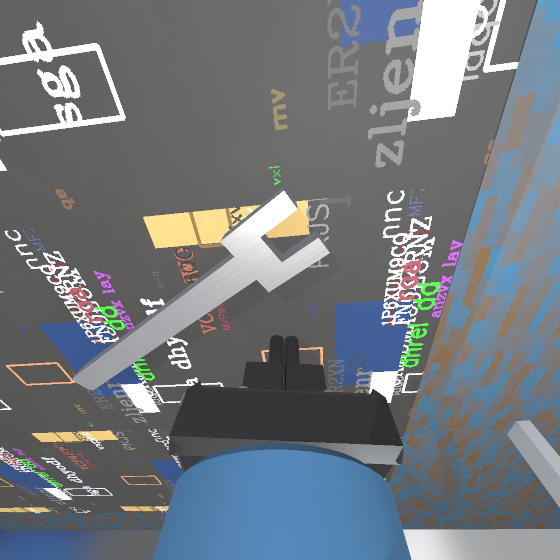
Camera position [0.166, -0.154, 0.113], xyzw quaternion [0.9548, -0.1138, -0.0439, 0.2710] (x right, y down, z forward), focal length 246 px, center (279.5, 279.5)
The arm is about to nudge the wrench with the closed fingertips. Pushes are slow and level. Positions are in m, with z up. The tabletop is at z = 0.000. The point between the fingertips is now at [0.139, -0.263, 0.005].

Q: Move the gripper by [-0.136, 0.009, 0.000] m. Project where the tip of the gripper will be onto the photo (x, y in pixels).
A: [83, 363]

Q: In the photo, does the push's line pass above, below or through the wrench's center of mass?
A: Below it

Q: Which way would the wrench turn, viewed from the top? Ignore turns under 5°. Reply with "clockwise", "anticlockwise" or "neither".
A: clockwise

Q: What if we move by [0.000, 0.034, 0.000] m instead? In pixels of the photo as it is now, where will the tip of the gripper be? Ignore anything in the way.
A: [269, 297]
